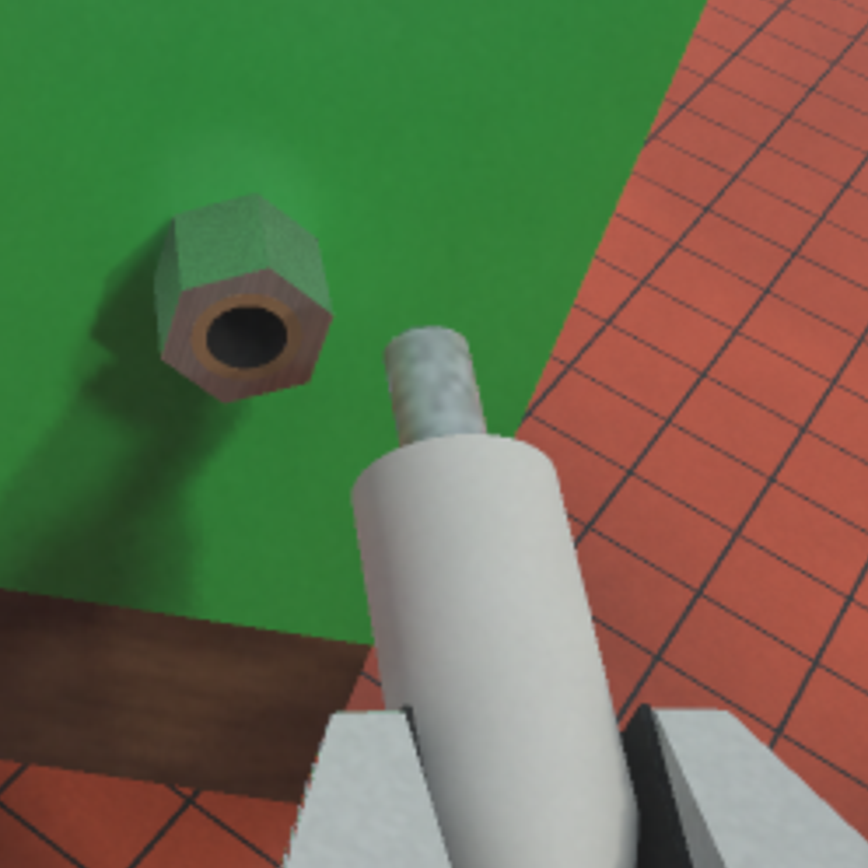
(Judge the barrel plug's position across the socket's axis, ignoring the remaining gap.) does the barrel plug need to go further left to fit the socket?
yes
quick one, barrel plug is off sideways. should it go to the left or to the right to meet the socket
to the left
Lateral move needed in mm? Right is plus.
-11.7 mm
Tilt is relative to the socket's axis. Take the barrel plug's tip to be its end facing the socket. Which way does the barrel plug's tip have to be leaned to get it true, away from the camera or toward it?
Away
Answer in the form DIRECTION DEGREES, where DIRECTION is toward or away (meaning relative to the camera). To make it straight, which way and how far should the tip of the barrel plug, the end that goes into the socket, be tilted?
away 16
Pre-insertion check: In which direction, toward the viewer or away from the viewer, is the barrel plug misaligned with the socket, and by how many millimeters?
Toward the viewer, 4.4 mm
